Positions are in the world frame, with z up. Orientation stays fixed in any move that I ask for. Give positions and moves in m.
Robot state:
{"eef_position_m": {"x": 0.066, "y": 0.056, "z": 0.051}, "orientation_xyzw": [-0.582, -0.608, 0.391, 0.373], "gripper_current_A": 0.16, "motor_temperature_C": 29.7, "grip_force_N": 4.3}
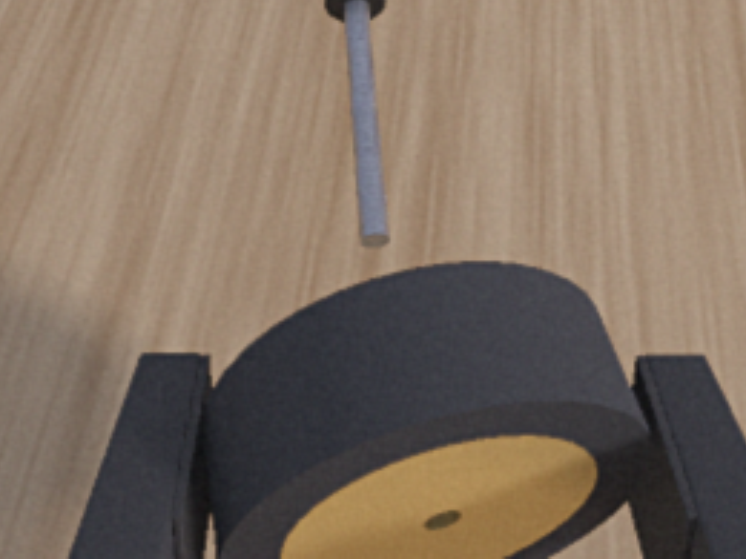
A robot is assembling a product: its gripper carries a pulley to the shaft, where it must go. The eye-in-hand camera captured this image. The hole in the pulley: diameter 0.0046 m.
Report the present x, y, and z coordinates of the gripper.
{"x": 0.066, "y": 0.056, "z": 0.051}
